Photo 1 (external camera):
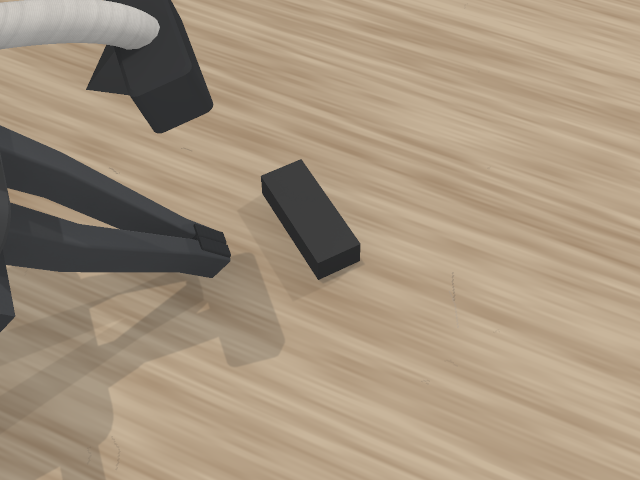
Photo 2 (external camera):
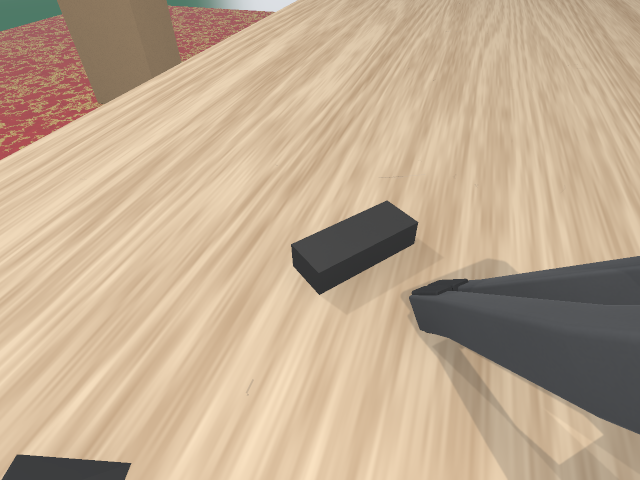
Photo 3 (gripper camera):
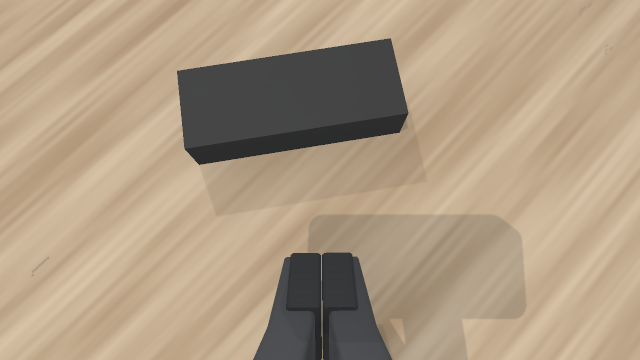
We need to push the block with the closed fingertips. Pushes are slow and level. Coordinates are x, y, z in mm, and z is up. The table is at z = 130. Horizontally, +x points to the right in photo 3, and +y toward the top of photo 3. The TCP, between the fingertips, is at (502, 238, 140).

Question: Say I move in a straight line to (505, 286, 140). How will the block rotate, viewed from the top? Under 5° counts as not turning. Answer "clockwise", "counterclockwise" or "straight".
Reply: counterclockwise

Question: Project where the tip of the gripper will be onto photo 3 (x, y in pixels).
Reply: (330, 94)

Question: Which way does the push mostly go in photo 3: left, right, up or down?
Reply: up

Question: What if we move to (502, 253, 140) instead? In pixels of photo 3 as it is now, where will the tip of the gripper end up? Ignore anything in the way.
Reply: (321, 216)
